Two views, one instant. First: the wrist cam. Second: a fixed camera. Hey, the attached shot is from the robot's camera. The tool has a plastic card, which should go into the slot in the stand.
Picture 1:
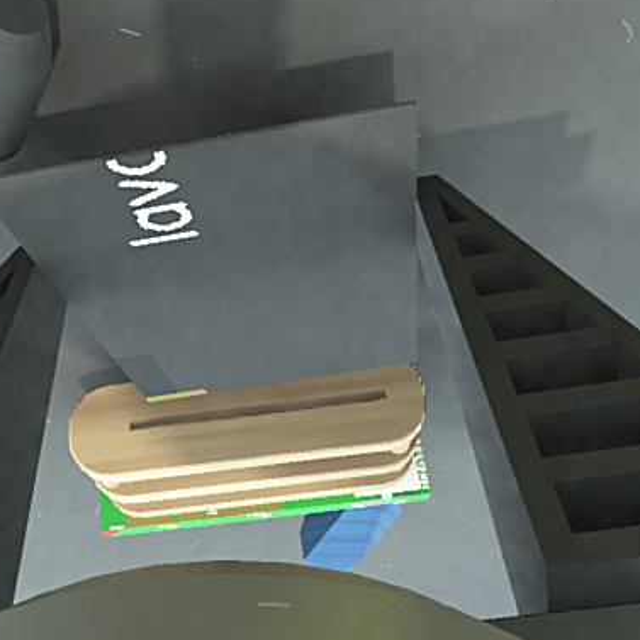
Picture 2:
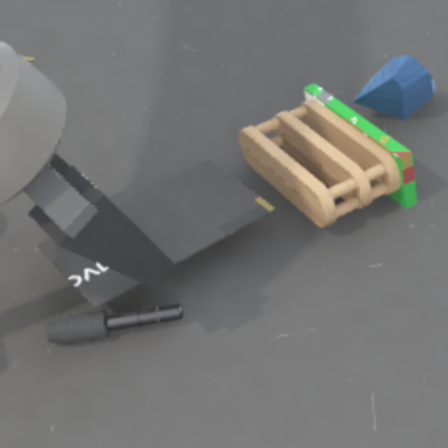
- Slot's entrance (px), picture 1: [257, 410]
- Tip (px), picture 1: [280, 380]
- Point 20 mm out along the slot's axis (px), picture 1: [249, 377]
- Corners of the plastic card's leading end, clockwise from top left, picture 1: [155, 397], [408, 359], [409, 363], [155, 401]
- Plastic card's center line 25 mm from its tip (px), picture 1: [262, 334]
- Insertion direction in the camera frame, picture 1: [0.10, 0.47, 0.88]
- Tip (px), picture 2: [241, 183]
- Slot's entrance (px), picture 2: [276, 174]
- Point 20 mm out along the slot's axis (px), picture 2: [238, 193]
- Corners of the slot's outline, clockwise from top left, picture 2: [247, 147], [308, 200], [308, 204], [247, 151]
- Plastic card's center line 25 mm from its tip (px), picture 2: [193, 208]
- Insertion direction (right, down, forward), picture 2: [0.80, -0.37, 0.47]
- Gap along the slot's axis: 15 mm
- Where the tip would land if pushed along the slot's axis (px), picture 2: [270, 170]
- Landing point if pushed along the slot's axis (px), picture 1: [284, 405]
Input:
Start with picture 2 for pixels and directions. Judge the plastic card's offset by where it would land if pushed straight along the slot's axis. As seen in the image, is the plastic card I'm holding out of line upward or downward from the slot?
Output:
upward
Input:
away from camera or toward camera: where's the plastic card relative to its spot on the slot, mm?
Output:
away from camera, 5 mm
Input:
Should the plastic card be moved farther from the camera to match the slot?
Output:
No
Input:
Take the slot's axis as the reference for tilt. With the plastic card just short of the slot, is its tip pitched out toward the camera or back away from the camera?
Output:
Back away from the camera
